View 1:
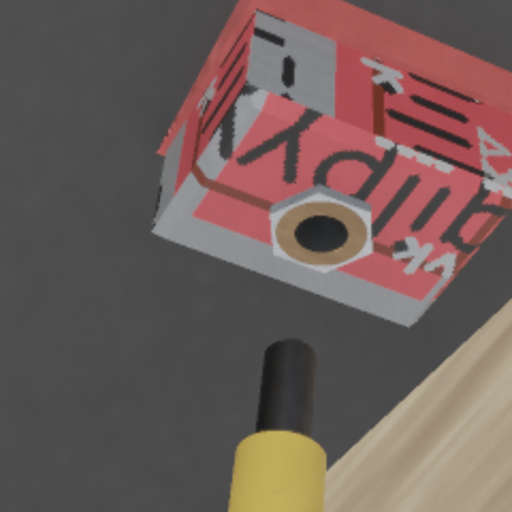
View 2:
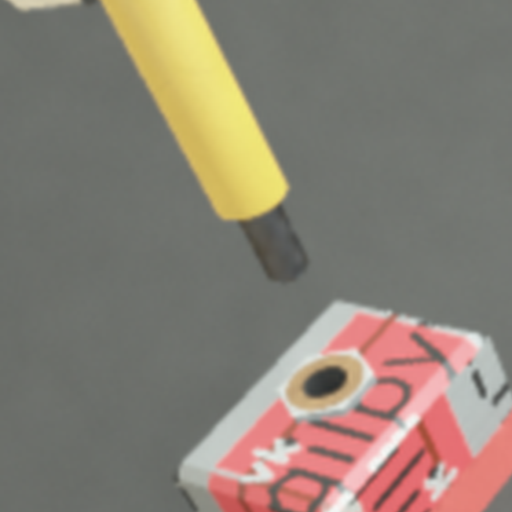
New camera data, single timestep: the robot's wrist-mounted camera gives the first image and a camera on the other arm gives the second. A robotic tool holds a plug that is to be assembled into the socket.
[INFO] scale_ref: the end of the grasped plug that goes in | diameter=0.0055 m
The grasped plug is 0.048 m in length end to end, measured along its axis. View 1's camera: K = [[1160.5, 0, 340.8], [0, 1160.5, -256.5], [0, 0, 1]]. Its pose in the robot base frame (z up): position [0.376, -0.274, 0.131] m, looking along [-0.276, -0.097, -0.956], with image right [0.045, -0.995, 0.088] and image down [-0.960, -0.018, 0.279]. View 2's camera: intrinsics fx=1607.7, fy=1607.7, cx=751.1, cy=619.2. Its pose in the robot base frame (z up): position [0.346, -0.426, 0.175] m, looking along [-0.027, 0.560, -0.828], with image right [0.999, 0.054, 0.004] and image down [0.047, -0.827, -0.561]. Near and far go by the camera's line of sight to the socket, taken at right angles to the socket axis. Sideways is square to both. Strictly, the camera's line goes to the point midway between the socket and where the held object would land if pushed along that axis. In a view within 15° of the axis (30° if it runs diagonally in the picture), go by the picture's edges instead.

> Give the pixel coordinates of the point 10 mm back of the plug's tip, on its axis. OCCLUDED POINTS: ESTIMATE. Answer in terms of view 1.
[282, 446]

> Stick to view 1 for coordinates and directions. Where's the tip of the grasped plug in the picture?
[291, 349]

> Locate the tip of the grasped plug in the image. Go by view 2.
[291, 273]

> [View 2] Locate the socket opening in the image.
[325, 382]

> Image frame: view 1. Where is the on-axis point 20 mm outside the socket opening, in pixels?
[316, 398]

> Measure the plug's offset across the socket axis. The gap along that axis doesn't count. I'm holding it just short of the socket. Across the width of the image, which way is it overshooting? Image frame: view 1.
To the left.

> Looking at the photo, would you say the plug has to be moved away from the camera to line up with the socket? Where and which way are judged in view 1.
Yes

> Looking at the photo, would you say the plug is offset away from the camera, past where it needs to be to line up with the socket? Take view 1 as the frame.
No

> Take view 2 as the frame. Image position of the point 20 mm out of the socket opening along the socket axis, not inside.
[262, 259]

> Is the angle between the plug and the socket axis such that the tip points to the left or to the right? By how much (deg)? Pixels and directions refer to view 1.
Right, 2.2 degrees

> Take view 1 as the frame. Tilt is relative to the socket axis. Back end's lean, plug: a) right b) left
b

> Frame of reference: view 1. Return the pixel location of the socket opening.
[321, 233]

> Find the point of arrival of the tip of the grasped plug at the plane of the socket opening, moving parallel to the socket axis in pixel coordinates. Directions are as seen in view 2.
[338, 367]

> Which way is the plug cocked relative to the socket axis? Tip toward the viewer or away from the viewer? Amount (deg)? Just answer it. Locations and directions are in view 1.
Toward, 2.3 degrees

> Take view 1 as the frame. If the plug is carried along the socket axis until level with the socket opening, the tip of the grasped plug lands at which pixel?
[297, 226]

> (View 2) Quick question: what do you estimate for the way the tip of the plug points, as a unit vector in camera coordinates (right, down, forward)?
[0.22, 0.66, 0.72]

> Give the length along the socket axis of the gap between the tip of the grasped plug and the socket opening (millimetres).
16 mm

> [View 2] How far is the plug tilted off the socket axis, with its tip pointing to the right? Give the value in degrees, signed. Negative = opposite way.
+0.9

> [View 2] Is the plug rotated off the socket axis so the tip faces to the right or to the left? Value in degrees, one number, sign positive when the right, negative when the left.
+0.9
